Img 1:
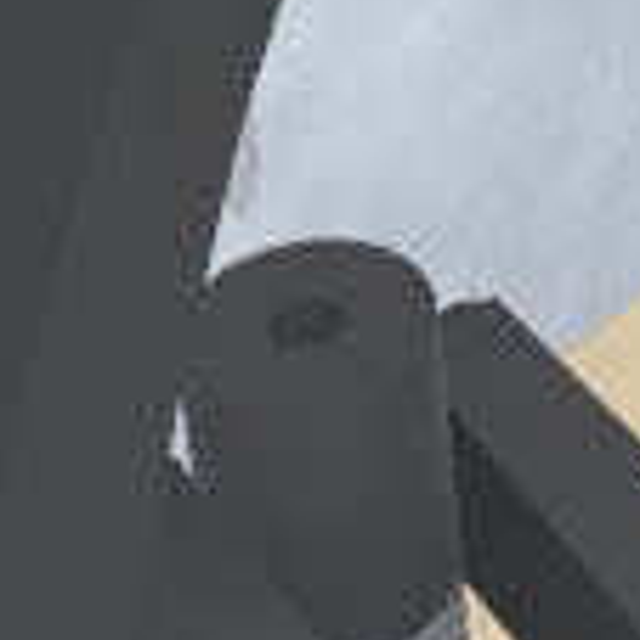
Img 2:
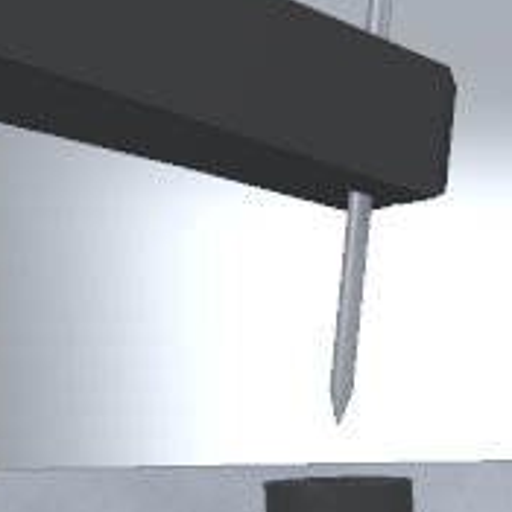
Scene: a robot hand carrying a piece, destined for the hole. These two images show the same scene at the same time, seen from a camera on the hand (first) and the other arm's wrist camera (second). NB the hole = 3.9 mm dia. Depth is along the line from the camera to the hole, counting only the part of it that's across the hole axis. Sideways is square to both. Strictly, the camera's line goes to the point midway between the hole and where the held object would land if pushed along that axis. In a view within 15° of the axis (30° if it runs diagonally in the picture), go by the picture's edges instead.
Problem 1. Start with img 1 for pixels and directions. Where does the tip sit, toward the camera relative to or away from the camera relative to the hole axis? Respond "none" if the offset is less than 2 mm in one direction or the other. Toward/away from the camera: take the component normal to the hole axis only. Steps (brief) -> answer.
Img 1: tip at (242, 221), hole at (306, 322)
Img 2: tip at (337, 425), hole at (338, 481)
Let g be the gap along the axis, d the offset away from img 1's camera, and s the offset to the right in img 1
s ≈ -2.4 mm
In img 1 it looks 5.7 mm out along the axis: 0.75 g + 0.67 d + 0.01 s = 5.7
In img 2 it looks 5.3 mm out along the axis: 1.0 g + 0.05 d - 0.05 s = 5.3
Solving: g = 5.0 mm, d = 2.9 mm
Answer: away
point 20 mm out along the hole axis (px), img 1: (267, 14)
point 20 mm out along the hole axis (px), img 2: (325, 260)
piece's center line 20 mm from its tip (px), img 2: (358, 215)
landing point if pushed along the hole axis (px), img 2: (340, 478)
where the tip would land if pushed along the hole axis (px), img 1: (252, 294)
